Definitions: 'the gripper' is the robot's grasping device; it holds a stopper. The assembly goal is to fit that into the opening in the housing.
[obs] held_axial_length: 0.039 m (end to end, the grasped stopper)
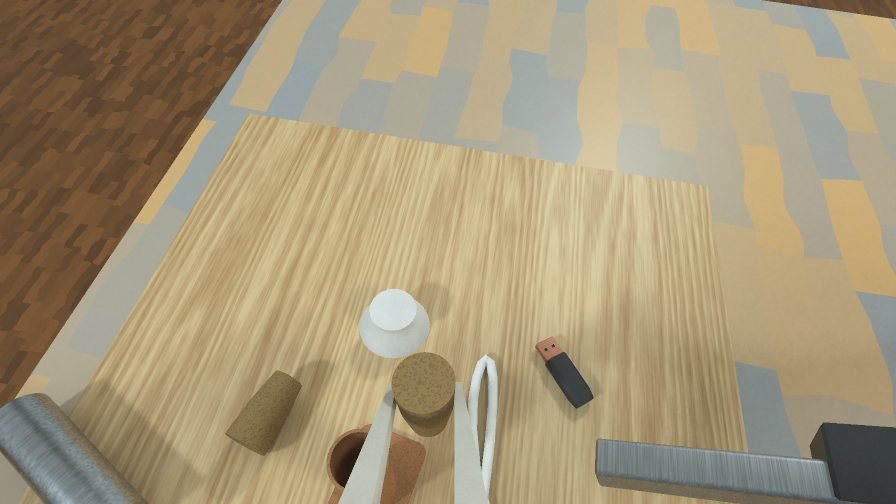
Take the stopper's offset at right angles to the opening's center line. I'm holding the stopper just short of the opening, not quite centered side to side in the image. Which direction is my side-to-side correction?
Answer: Leftward.
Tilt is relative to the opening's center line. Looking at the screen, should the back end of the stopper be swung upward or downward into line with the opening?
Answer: downward
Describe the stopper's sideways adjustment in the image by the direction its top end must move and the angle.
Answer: Right, 3°
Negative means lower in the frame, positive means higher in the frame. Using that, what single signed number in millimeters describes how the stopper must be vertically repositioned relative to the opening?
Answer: -17.4 mm
